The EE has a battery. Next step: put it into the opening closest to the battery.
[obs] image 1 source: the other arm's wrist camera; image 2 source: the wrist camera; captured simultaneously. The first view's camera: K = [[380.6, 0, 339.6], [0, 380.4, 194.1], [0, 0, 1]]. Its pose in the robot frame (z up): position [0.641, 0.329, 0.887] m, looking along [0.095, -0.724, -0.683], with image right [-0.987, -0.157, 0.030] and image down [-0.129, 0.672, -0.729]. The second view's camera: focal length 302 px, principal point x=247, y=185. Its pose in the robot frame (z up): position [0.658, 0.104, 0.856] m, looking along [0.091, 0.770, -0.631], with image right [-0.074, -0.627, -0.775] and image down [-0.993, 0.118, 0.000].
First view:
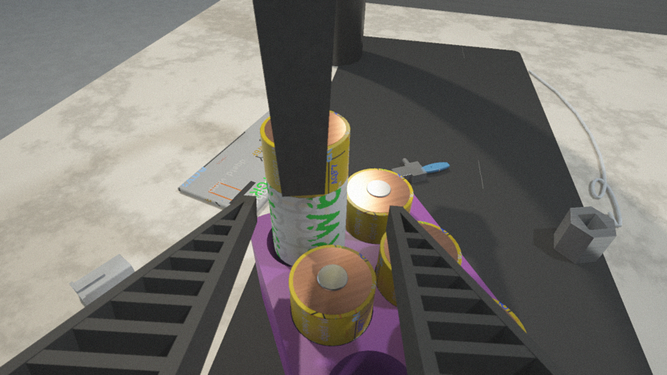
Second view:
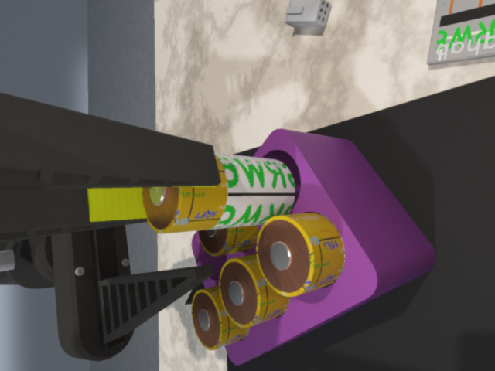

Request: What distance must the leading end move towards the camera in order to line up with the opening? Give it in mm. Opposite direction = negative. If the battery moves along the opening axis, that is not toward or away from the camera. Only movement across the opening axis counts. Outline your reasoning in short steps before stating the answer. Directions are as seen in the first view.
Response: The first view: leading end at x=309, y=241, opening at x=302, y=238
The second view: leading end at x=270, y=191, opening at x=275, y=183
Let g be the gap along the axis, d the offset away from the first view's camera, and s the offset to the right in the first view
s ≈ 3.3 mm
In the first view it looks -1.4 mm out along the axis: 0.65 g + 0.76 d - 0.01 s = -1.4
In the second view it looks 2.4 mm out along the axis: 0.71 g - 0.65 d - 0.27 s = 2.4
Solving: g = 1.7 mm, d = -3.2 mm
Final answer: -3.2
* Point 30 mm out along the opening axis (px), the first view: x=300, y=192
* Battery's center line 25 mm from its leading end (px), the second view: x=232, y=190
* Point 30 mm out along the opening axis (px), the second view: x=227, y=182
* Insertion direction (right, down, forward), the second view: [0.78, 0.00, 0.63]
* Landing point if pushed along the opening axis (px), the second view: x=272, y=191
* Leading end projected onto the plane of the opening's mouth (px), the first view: x=309, y=243

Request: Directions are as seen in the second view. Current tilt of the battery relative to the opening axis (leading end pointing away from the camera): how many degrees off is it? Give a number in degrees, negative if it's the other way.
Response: 3

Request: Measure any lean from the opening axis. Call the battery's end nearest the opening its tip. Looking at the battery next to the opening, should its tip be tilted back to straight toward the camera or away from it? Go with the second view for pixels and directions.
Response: Its tip should be tilted back toward the camera.

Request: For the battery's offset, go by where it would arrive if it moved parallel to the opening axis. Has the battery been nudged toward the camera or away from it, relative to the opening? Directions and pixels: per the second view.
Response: Away from it

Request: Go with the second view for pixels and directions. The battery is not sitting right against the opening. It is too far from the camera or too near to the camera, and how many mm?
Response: Too far from the camera, by 1.8 mm.

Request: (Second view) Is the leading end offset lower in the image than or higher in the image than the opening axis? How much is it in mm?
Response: 4.2 mm lower

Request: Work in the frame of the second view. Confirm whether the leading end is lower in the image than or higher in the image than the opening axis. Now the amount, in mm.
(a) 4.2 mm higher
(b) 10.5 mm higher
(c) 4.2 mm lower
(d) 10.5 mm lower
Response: c
